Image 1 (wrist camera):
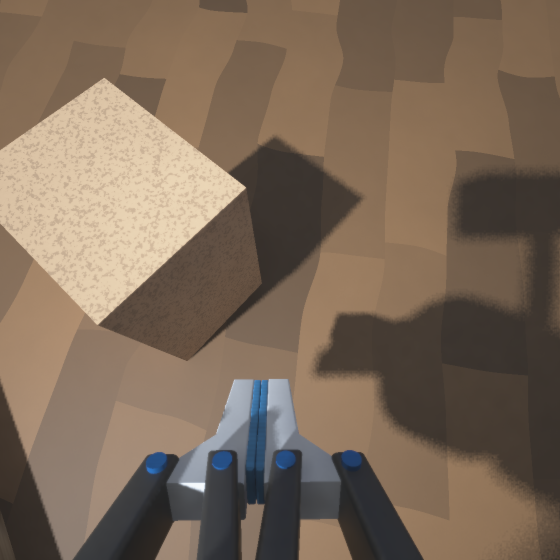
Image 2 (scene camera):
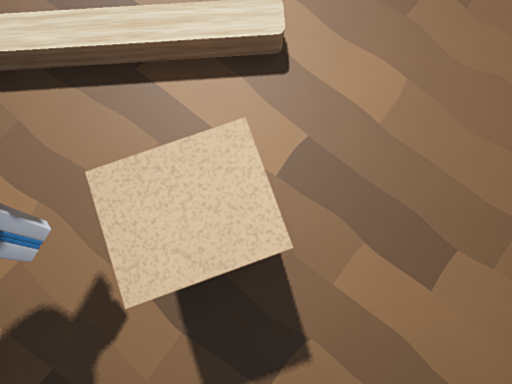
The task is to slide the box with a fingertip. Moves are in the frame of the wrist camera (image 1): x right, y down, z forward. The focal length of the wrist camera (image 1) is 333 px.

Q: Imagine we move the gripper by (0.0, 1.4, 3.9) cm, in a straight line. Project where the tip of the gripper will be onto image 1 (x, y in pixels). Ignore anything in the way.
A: (266, 395)

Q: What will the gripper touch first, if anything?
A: Nothing

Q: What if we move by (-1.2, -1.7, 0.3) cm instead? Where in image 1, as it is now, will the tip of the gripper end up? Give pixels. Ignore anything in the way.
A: (226, 342)

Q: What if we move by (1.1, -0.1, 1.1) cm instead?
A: (292, 382)

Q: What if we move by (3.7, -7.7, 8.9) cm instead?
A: (332, 215)

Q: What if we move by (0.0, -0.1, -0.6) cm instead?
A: (260, 397)
